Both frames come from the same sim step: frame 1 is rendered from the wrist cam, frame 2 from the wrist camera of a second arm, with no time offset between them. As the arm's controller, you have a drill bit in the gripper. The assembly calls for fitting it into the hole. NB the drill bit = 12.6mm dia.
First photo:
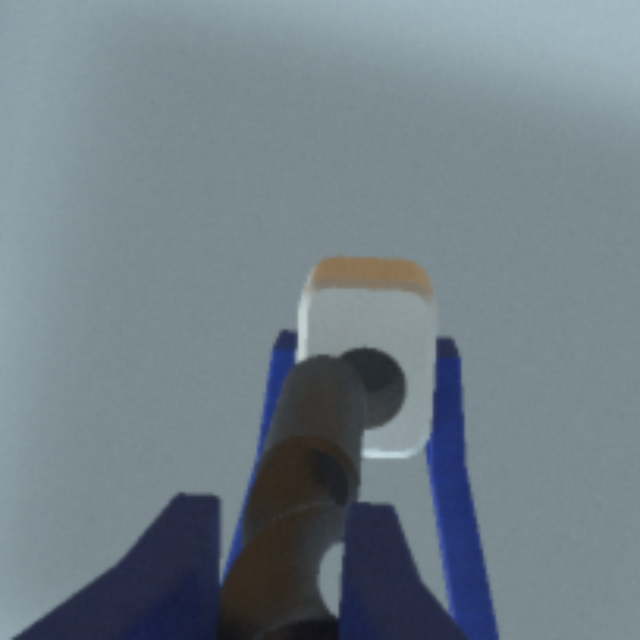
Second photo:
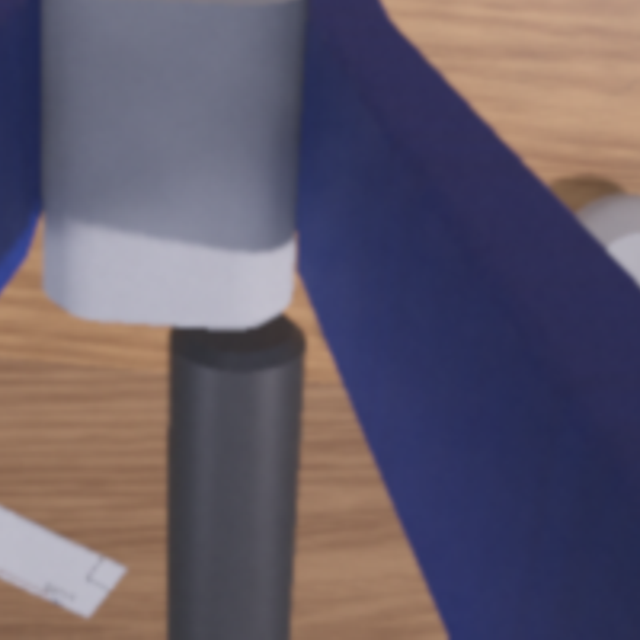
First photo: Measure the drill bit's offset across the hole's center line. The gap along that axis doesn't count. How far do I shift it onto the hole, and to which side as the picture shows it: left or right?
6 mm to the right
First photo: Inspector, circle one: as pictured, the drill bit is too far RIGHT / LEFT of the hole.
Left
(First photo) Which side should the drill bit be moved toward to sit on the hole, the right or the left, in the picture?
right
